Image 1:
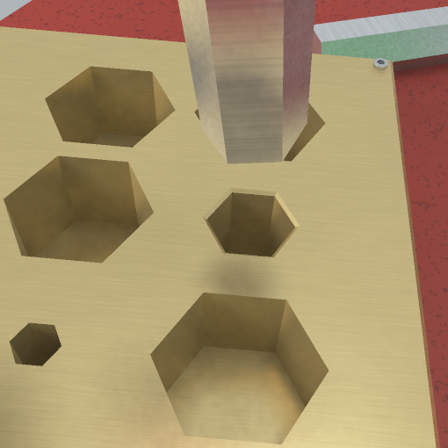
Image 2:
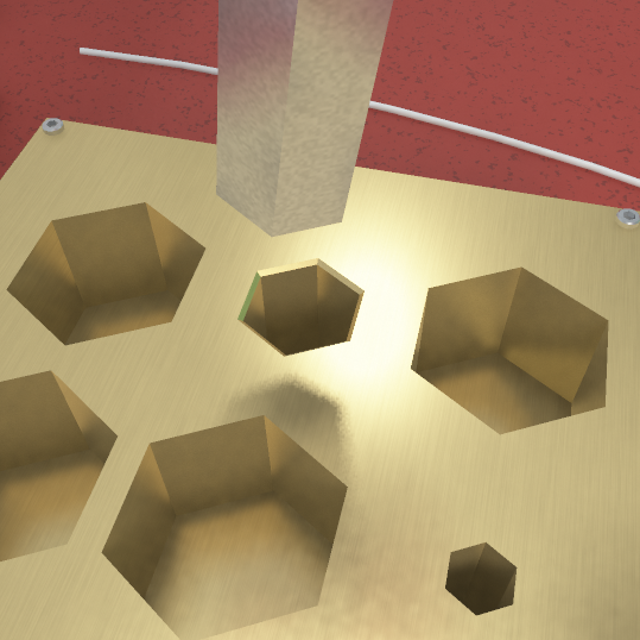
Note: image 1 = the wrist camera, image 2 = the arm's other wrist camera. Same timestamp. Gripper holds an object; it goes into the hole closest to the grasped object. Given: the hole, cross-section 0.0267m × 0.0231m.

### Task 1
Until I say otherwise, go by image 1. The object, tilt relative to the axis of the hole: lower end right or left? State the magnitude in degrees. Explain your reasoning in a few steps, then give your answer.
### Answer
Lower end at (254, 125)
30 mm back along its center line: (248, 29)
If it were straight, that would be at (263, 15)
The difference has a component of 13.5 px left
At about 4.89 px/mm, that's 13.5 / 4.89 = 2.8 mm
Its top leans asin(2.8 / 30) = 5° that way, so its lower end points right
Final answer: Right, 5°
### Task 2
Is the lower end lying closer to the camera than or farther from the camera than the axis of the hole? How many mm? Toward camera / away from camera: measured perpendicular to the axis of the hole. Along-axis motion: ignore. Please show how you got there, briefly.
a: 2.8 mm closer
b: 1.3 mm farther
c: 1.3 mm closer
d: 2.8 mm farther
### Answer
Image 1: lower end at (254, 125), hole at (251, 221)
Image 2: lower end at (286, 180), hole at (301, 304)
Let g be the gap along the axis, d the offset away from image 1's camera, and s the offset to the right in image 1
s ≈ -1.7 mm
In image 1 it looks 23.8 mm out along the axis: 0.63 g + 0.78 d + 0.01 s = 23.8
In image 2 it looks -1.7 mm across the axis (right is positive): -0.95 d + 0.3 s = -1.7
Solving: g = 36.3 mm, d = 1.3 mm
Final answer: b
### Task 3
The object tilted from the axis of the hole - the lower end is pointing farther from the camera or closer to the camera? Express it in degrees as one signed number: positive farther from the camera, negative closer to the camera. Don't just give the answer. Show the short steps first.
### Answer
If it were straight, the object would be seen about 48° from end-on
It's seen about 39° from end-on
Its top leans 48 - 39 = 9° closer to the camera, so its lower end points farther from the camera
Final answer: 9
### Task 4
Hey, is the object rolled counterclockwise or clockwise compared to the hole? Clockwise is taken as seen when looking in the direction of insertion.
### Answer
Counterclockwise
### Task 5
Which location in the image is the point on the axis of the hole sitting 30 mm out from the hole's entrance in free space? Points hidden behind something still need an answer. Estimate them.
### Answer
(258, 148)
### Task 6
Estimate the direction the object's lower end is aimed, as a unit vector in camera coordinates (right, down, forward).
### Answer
[0.06, 0.45, 0.89]
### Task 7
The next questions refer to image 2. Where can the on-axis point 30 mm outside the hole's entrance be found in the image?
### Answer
(297, 202)
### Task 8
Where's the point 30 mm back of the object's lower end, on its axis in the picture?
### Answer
(303, 45)
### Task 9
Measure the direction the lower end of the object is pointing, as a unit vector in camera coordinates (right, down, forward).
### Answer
[-0.13, 0.49, 0.86]
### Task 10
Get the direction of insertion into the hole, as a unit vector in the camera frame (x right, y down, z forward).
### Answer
[0.01, 0.61, 0.80]
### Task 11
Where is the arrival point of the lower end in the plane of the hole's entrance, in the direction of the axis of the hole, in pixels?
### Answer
(294, 309)
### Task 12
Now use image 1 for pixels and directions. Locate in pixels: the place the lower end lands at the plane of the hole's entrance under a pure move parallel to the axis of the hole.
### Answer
(246, 217)
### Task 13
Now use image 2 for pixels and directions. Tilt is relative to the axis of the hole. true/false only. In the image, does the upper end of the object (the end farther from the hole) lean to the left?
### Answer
false
